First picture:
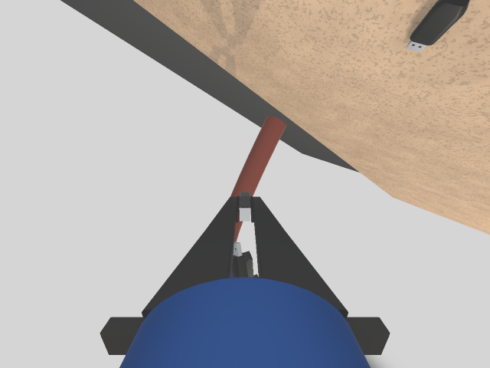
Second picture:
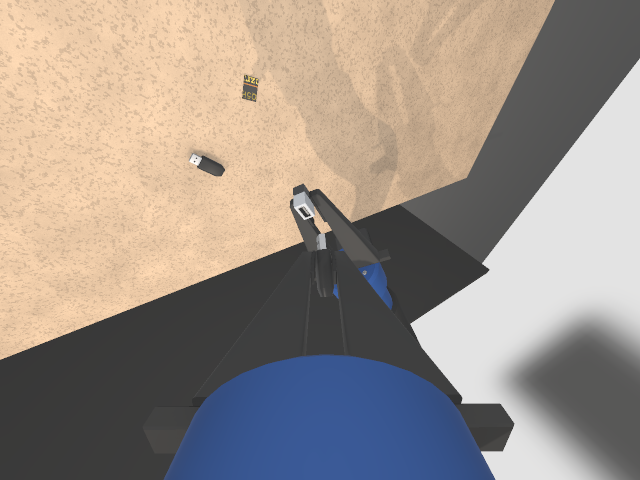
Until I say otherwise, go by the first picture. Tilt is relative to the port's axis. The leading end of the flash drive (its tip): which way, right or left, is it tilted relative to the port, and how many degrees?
Left, 8°
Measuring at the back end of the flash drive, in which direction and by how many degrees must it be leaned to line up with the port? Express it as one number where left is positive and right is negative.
+8°
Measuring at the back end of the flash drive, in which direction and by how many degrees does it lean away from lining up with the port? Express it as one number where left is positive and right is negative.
-8°
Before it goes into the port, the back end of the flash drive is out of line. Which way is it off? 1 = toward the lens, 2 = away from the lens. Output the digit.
1
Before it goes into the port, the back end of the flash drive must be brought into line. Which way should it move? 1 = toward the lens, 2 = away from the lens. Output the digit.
2
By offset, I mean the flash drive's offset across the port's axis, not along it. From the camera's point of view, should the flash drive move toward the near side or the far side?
Toward the far side.
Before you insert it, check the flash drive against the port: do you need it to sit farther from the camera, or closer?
Farther
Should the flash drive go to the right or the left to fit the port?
It should go to the right.
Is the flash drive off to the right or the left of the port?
It's off to the left.
